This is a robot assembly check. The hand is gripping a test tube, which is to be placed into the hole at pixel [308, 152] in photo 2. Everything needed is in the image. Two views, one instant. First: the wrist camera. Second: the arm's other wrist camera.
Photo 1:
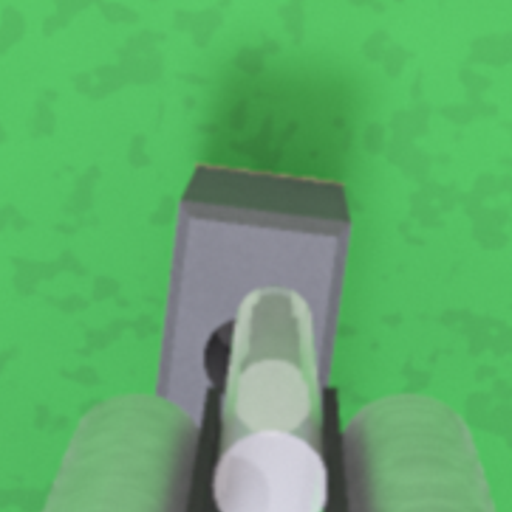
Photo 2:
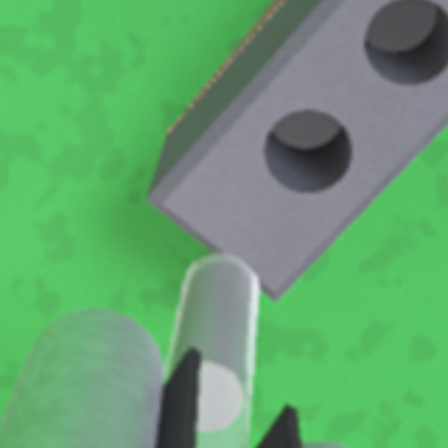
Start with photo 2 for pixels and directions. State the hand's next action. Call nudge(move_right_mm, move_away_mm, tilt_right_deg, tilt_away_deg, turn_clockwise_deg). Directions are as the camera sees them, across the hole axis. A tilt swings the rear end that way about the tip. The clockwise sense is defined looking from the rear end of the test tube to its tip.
nudge(10.2, -8.7, 1, 0, 0)
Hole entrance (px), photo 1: [246, 359]
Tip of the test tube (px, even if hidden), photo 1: [273, 320]
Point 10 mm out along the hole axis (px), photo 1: [242, 387]
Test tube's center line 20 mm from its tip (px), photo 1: [272, 385]
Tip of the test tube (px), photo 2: [221, 284]
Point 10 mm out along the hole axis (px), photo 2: [310, 179]
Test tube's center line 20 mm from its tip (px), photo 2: [207, 379]
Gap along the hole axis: 22 mm
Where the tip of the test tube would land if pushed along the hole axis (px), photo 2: [230, 210]
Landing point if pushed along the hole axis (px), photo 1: [276, 268]

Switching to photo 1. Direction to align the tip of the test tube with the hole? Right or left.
Left

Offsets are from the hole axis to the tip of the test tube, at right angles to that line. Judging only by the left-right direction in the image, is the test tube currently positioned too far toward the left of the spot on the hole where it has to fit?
No
